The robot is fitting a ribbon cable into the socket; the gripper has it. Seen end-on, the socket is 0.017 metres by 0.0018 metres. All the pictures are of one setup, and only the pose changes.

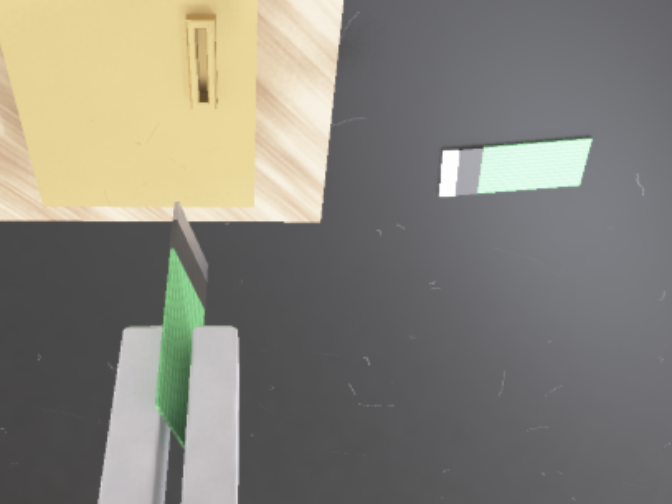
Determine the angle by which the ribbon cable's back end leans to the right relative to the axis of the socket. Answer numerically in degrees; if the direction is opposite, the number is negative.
0
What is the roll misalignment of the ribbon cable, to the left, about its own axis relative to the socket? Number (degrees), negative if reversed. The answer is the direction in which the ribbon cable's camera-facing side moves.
15
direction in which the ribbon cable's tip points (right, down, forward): [-0.01, -0.70, 0.72]

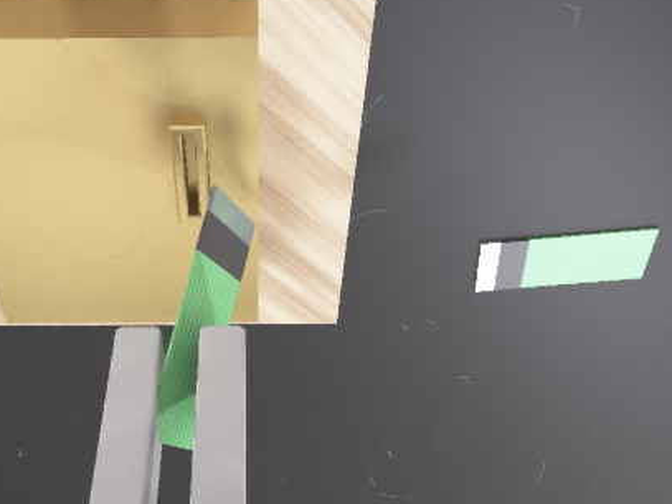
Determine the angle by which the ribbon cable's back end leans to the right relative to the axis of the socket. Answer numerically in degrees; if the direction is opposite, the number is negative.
-12
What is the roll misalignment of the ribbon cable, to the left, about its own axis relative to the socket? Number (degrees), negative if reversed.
18
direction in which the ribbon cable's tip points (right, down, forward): [0.24, -0.92, 0.32]

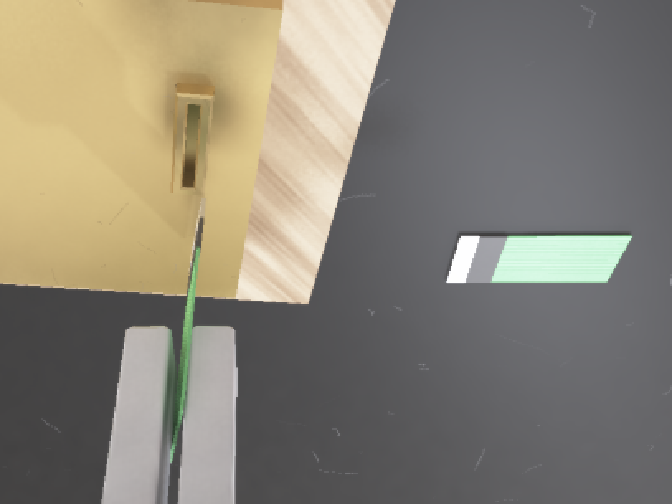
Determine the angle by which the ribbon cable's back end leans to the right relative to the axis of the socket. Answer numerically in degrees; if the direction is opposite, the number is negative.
-2
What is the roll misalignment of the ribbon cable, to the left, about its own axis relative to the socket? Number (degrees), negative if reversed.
-3
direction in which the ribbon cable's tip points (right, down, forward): [0.03, -0.73, 0.68]

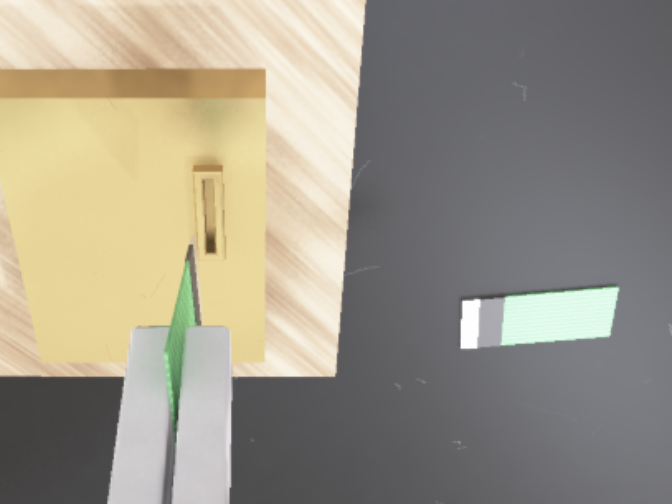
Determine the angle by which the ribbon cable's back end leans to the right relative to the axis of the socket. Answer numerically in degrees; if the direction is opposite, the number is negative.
-2
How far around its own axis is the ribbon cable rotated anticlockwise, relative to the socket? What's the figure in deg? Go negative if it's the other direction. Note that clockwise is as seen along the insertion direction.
4
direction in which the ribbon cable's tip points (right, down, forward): [0.02, -0.35, 0.94]

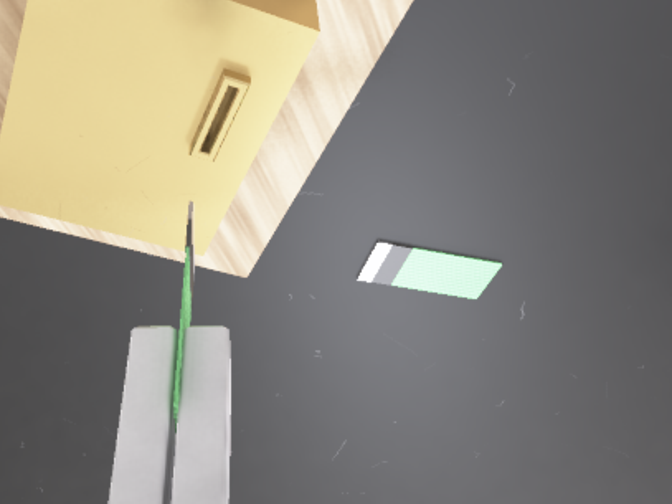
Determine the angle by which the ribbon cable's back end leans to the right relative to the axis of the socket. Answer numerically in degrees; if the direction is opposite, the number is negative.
0
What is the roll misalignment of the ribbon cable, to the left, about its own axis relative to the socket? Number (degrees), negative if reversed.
19
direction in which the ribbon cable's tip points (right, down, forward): [-0.01, -0.69, 0.72]

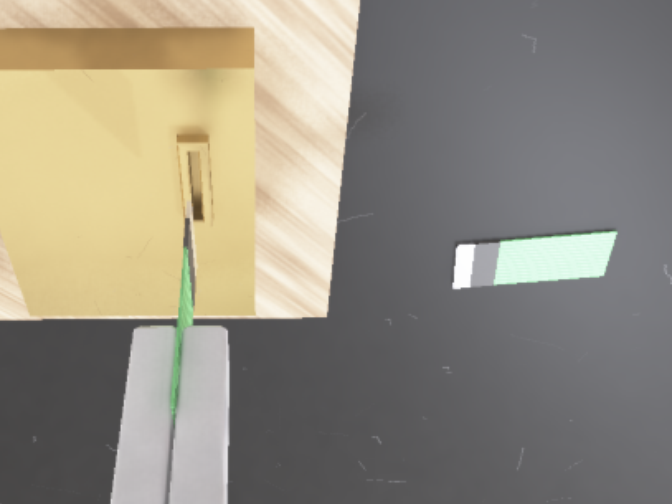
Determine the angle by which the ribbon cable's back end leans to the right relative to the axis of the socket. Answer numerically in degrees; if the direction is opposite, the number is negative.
0
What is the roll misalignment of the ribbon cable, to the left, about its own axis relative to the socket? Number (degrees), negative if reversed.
0
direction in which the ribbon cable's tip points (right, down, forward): [-0.01, -0.70, 0.72]

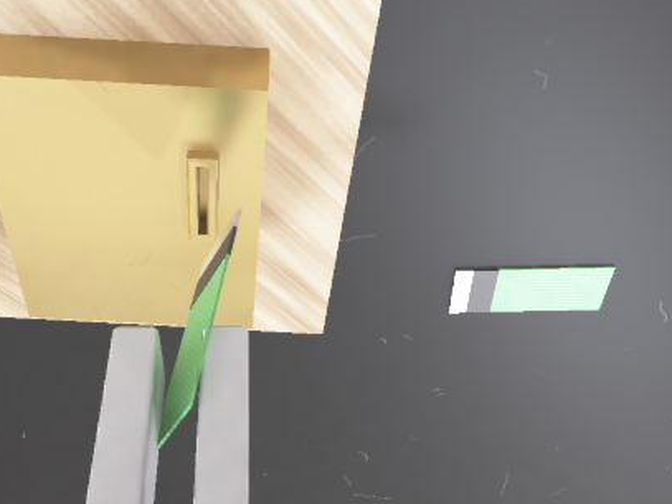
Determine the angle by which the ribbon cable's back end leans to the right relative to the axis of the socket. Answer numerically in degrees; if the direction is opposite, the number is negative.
-7
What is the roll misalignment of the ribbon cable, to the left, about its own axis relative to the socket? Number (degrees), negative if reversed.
-22
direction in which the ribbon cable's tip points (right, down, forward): [0.16, -0.67, 0.73]

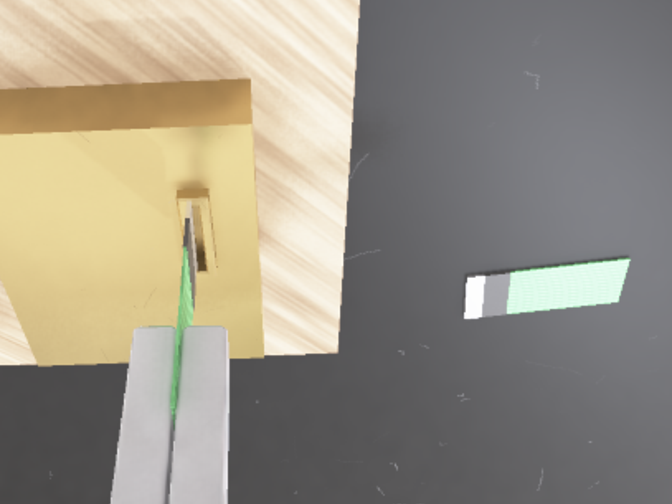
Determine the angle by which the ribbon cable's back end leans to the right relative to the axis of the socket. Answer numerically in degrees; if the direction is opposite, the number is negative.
-1
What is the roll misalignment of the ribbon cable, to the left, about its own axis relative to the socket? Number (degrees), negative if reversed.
-2
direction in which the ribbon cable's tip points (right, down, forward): [-0.01, -0.70, 0.72]
